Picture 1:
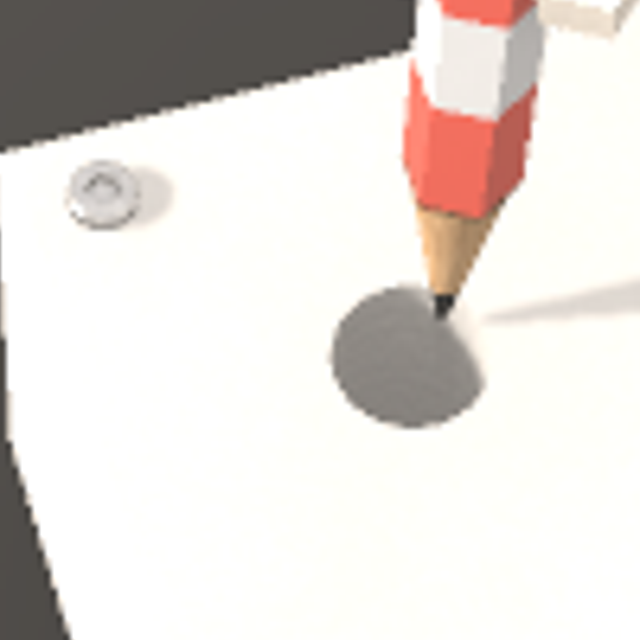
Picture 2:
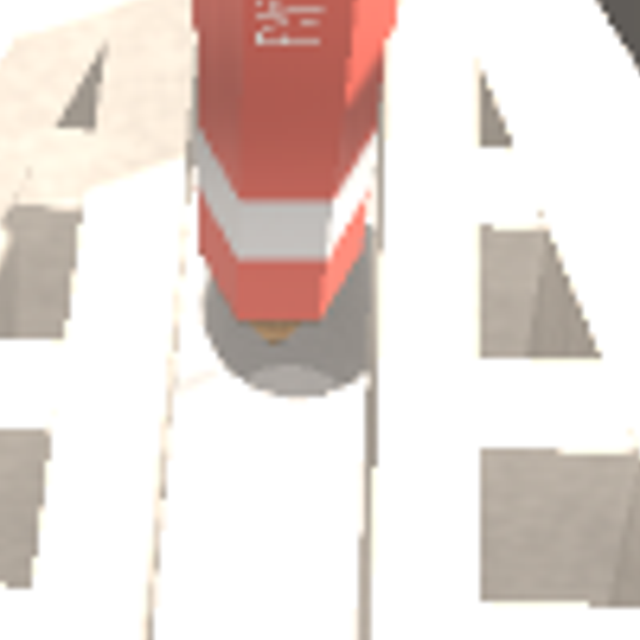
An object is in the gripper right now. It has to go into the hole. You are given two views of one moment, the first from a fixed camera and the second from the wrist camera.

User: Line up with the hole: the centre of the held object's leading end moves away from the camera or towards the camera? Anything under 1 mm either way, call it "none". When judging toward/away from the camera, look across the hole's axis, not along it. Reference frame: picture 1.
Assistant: towards
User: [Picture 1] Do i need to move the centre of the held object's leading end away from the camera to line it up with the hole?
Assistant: no
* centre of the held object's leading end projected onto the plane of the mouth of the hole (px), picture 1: [440, 327]
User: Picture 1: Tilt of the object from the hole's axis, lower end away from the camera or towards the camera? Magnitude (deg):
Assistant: 0°
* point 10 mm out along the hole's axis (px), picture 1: [422, 271]
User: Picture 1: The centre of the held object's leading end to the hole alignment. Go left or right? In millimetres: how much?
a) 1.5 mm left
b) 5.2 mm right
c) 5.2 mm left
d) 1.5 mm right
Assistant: a
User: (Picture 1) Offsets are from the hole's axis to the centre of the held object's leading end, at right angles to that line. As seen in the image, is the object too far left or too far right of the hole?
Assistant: Too far right
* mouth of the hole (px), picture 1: [411, 356]
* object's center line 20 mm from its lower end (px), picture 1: [466, 134]
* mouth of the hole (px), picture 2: [300, 296]
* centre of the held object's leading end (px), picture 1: [442, 314]
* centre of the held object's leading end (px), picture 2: [274, 338]
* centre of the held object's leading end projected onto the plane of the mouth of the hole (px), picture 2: [273, 345]
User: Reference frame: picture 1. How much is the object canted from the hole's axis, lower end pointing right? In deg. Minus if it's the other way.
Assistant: 0
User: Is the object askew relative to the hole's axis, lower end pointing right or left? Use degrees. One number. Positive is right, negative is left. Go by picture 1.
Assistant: 0
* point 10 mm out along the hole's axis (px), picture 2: [305, 242]
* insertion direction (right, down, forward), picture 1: [0.03, 0.34, 0.94]
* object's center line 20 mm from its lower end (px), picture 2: [281, 228]
